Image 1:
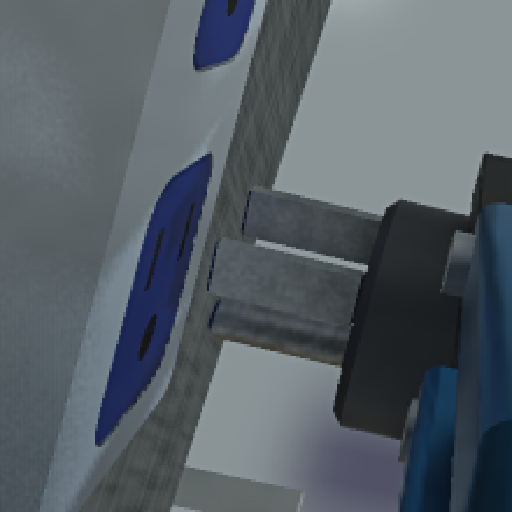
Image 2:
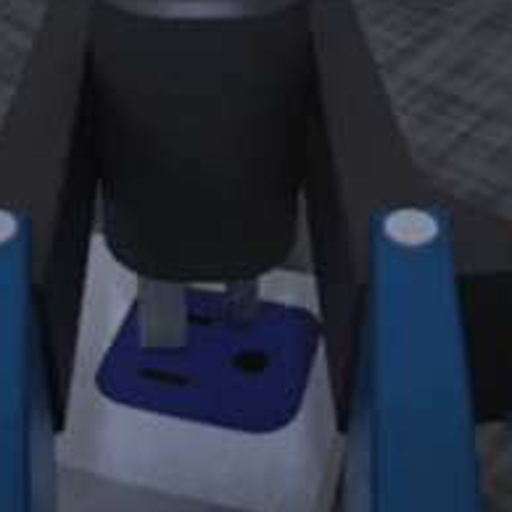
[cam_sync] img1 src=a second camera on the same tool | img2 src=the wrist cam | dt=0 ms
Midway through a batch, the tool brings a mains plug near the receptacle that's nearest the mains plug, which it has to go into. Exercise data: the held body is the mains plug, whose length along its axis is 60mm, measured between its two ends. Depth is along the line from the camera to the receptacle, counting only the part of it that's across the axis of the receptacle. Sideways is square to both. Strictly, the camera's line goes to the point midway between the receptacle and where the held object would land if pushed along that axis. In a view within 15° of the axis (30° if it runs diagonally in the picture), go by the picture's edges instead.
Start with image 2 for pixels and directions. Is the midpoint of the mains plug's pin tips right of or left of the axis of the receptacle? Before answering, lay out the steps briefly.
Tip at (200, 312), receptacle at (211, 353)
Gap along the axis ≈ 6.2 mm
Pushed straight in, it lands at (200, 339)
Its miss has a component of 11.3 px left
Scale that way ≈ 6.85 px/mm
Offset = 11.3 / 6.85 = 1.6 mm
So: Left
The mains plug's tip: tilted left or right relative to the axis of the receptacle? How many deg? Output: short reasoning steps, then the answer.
Tip at (200, 312)
50 mm back along its center line: (200, 32)
If it were straight, that would be at (200, 27)
The difference has a component of 0.8 px right
At about 8.39 px/mm, that's 0.8 / 8.39 = 0.1 mm
Its back end leans asin(0.1 / 50) = 0° that way
So: 0°
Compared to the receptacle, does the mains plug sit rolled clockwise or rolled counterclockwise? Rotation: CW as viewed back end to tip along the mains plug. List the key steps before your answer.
Across its tip, its midline runs from (143, 312) to (257, 312)
Matched to the receptacle, that would run from (146, 301) to (255, 323)
So it's rolled about 16° counterclockwise
So: Counterclockwise
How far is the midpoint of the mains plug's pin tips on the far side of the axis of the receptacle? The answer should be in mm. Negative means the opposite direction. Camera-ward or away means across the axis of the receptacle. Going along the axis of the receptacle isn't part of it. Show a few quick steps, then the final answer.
Image 2: tip at (200, 312), receptacle at (211, 353)
Image 1: tip at (222, 273), receptacle at (160, 287)
Let g be the gap along the axis, d the offset away from image 2's camera, and s the offset to the right in image 2
s ≈ -1.7 mm
In image 2 it looks 6.2 mm out along the axis: 0.66 g + 0.75 d + 0.01 s = 6.2
In image 1 it looks 6.3 mm out along the axis: 0.98 g + 0.16 d + 0.11 s = 6.3
Solving: g = 6.1 mm, d = 2.9 mm
So: 2.9
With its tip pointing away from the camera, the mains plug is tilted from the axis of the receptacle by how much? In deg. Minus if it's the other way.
1
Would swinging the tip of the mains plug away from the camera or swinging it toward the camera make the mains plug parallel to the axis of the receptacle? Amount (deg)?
1° toward
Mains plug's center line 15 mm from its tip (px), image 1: (345, 302)
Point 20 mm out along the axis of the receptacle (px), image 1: (328, 324)
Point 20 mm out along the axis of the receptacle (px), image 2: (212, 260)
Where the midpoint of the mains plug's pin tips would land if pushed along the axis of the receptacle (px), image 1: (171, 261)
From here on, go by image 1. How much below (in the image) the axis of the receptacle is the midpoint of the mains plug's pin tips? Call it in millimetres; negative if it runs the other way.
-3.0
